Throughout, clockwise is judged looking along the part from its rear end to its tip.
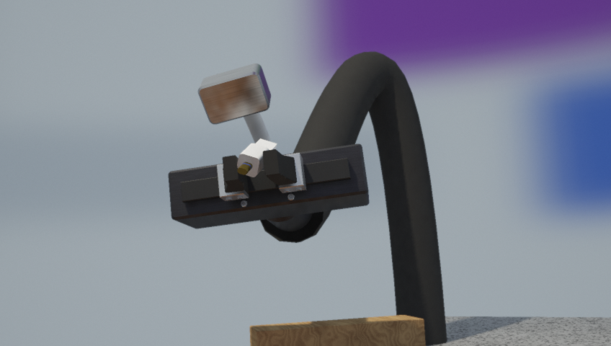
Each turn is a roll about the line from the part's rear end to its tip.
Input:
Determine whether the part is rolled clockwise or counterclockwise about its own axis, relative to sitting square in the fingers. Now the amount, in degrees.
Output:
23° counterclockwise
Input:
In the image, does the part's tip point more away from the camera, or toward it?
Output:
Toward
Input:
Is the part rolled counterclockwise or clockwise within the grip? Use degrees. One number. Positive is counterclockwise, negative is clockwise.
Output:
+23
